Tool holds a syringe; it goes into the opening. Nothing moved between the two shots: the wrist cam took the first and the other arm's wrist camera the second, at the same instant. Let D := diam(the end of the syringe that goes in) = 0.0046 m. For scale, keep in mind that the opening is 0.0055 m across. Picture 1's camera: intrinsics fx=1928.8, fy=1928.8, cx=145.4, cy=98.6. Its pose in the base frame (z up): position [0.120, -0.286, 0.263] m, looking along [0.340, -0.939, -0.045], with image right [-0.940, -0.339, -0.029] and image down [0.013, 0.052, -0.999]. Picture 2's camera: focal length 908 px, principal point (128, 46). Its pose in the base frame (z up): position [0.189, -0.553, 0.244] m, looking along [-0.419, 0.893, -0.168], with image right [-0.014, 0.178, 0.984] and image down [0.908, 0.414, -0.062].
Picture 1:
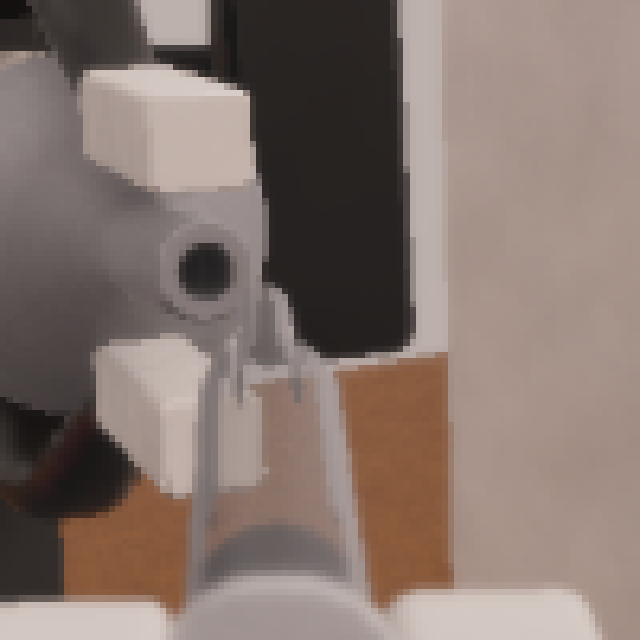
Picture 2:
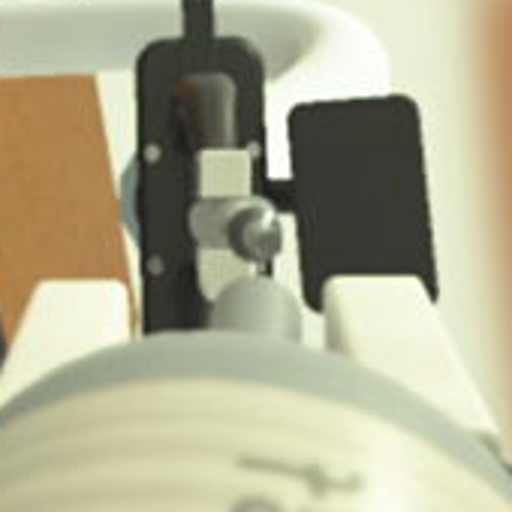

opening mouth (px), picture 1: (206, 271)
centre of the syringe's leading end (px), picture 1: (264, 308)
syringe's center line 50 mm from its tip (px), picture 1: (276, 595)
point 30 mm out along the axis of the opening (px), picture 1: (322, 311)
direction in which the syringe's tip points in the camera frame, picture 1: [0.05, -0.18, 0.98]
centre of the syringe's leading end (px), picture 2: (270, 244)
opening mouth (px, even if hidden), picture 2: (257, 315)
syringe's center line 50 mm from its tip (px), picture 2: (240, 225)
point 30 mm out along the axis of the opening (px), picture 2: (265, 212)
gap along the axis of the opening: 29 mm
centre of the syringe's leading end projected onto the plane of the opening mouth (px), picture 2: (263, 353)
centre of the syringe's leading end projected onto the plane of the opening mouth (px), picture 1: (159, 270)

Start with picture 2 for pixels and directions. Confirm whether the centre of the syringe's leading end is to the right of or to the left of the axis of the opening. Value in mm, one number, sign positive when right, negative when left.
1

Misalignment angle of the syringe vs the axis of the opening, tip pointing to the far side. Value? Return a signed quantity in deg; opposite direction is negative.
-20

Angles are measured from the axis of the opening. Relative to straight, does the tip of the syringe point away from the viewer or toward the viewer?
toward

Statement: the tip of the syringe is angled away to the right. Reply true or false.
true

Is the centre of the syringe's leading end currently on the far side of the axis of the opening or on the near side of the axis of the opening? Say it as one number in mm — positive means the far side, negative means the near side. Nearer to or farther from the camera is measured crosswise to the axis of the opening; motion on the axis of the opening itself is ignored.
4

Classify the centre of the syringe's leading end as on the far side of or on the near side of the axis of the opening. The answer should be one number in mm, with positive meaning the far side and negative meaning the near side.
4

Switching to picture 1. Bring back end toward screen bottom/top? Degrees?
Toward screen top, 15°
